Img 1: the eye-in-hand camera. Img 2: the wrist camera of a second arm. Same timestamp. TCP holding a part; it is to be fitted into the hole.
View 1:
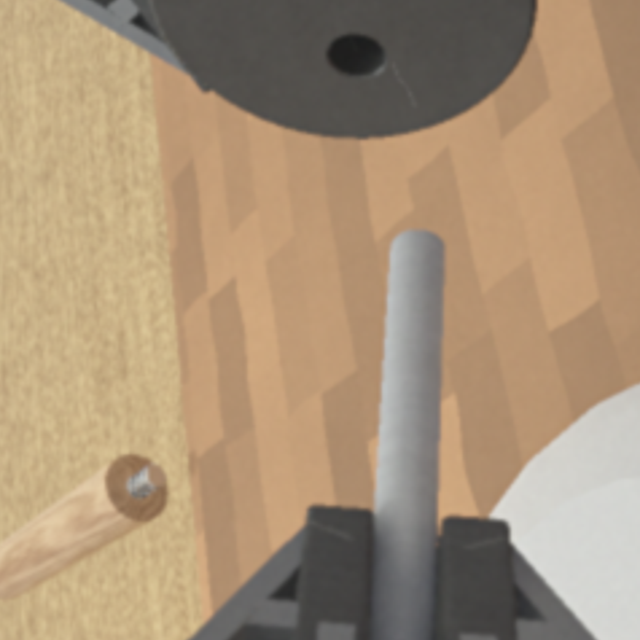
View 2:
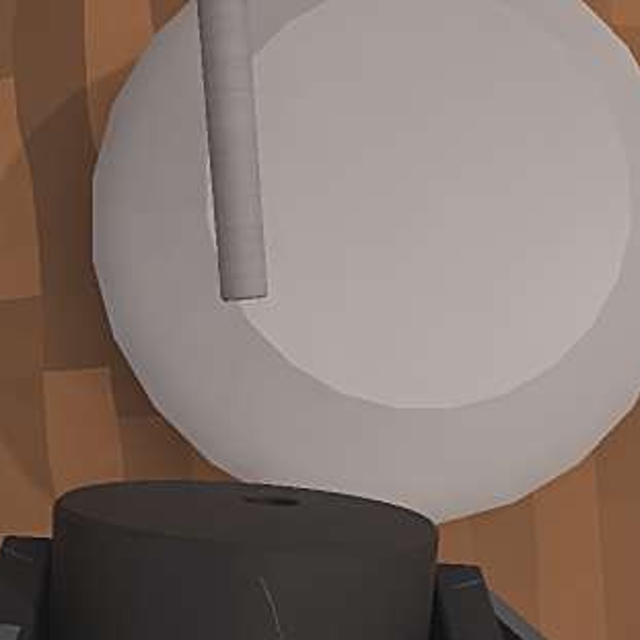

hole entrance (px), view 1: [356, 56]
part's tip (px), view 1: [418, 246]
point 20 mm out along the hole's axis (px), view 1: [335, 226]
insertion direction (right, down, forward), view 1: [0.11, -0.90, 0.42]
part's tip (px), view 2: [244, 298]
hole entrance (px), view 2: [270, 500]
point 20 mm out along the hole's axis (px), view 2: [286, 298]
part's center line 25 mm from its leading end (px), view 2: [225, 40]
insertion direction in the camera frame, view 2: [-0.06, 0.99, 0.16]
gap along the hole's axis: 2.02 cm
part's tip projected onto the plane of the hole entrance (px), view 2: [231, 488]
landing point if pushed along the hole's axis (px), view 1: [433, 76]
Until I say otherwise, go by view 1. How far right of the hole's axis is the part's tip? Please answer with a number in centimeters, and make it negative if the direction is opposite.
0.76
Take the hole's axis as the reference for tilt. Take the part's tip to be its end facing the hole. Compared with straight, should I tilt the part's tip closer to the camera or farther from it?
Closer to the camera.
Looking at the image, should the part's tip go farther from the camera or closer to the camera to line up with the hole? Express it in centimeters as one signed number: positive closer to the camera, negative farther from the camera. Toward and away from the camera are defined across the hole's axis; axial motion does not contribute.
0.15
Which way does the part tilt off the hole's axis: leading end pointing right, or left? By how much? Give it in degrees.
left, 1.5°
